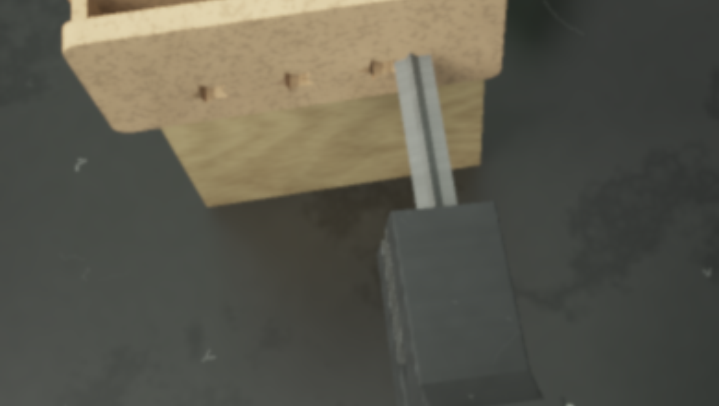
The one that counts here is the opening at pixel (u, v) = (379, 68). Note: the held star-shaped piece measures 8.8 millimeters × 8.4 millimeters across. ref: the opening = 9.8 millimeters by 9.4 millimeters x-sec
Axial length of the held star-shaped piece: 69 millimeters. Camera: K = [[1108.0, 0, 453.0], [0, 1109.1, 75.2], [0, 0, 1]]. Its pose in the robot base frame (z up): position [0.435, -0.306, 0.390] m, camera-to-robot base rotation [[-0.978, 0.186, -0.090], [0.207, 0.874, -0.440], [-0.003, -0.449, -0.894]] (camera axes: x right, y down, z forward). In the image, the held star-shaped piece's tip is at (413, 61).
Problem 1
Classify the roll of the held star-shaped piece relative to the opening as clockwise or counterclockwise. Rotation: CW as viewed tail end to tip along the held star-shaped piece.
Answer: clockwise
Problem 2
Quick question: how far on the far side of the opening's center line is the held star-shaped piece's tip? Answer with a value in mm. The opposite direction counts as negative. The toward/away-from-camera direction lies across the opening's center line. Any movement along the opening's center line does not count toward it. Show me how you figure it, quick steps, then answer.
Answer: Tip at (413, 61), opening at (379, 68)
Gap along the axis ≈ 0.1 mm
Pushed straight in, it lands at (413, 60)
Its miss has a component of 2.3 px towards the camera
Scale that way ≈ 1.96 px/mm
Offset = 2.3 / 1.96 = 1.2 mm
=> -1.2
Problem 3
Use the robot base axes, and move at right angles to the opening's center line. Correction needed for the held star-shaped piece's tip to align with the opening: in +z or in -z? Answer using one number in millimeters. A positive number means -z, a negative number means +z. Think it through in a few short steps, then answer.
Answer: Move right ≈ -8.1 mm, along [-1.00, 0.04, 0.02]
Move away from the camera ≈ 1.2 mm, along [-0.02, 0.00, -1.00]
z: -8.1 × 0.02 + 1.2 × -1.0 = -1.4 mm
=> 1.4
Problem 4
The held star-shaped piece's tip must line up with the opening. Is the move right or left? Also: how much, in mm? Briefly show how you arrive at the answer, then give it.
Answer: Tip at (413, 61), opening at (379, 68)
Gap along the axis ≈ 0.1 mm
Pushed straight in, it lands at (413, 60)
Its miss has a component of 34.6 px right
Scale that way ≈ 4.26 px/mm
Offset = 34.6 / 4.26 = 8.1 mm
=> 8.1 mm left
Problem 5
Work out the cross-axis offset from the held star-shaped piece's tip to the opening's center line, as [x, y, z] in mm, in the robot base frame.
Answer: [8.1, -0.4, -1.4]
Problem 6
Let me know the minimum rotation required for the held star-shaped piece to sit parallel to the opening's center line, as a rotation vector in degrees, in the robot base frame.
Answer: [0, 0, 0]
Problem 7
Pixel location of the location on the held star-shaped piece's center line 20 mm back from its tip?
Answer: (426, 138)
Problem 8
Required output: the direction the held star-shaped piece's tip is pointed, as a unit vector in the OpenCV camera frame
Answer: [-0.16, -0.88, 0.44]
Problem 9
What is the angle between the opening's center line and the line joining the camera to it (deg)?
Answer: 63
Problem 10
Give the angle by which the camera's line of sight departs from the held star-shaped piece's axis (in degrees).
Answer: 63
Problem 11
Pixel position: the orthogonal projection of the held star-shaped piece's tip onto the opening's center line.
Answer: (379, 68)
